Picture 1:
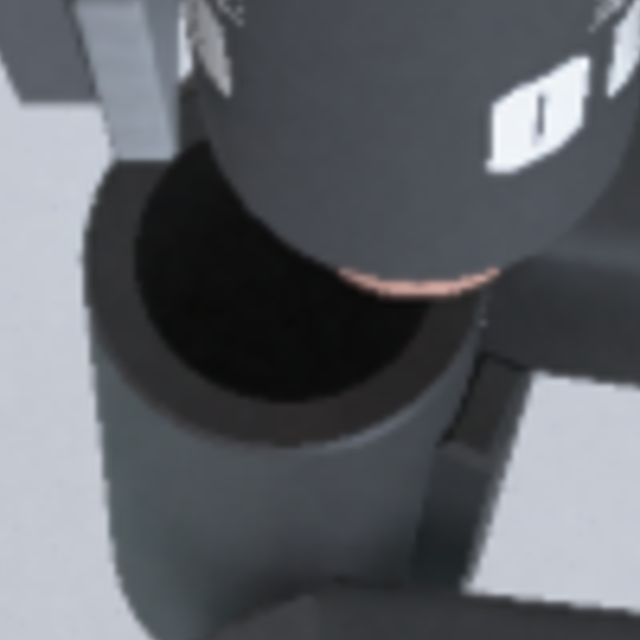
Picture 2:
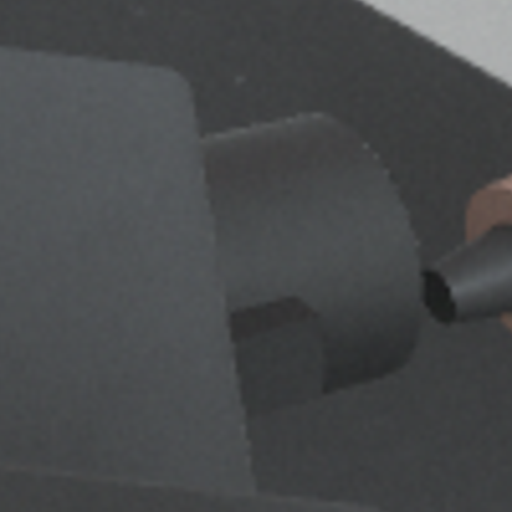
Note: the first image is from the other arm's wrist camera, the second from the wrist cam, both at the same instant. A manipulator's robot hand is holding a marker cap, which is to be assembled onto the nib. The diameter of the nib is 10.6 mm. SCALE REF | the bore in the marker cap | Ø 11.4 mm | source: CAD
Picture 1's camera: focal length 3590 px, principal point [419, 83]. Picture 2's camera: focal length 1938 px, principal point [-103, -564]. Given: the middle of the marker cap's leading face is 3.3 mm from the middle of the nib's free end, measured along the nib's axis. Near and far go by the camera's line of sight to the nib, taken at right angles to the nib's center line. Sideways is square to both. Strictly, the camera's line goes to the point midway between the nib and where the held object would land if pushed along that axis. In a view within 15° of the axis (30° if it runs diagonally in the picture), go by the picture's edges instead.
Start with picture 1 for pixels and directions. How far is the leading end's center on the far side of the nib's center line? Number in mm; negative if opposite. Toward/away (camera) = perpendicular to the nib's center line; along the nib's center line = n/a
0
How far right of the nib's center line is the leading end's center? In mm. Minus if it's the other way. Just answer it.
-5
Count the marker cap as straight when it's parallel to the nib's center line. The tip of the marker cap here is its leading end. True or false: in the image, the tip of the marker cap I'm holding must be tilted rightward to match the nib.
False
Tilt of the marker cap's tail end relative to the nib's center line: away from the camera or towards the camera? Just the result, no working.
towards
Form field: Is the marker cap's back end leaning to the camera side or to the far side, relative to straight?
The back end leans 3° to the camera side.
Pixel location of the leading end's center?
[287, 256]
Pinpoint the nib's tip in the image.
[419, 214]
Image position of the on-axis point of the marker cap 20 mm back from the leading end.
[278, 405]
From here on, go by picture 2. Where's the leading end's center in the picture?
[346, 241]
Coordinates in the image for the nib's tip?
[437, 296]
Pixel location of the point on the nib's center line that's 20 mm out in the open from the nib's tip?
[158, 401]
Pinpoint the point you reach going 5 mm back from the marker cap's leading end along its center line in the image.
[278, 259]
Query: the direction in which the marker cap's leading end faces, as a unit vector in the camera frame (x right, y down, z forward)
[0.92, -0.04, 0.40]
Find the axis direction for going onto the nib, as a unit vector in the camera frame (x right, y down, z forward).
[0.90, -0.11, 0.42]
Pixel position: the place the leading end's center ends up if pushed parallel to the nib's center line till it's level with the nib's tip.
[388, 226]
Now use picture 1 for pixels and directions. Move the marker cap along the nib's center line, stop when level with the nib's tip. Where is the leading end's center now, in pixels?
[283, 231]
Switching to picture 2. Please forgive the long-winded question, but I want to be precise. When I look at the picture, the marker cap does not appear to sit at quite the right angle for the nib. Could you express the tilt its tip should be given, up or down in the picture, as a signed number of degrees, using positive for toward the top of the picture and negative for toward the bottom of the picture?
+4°
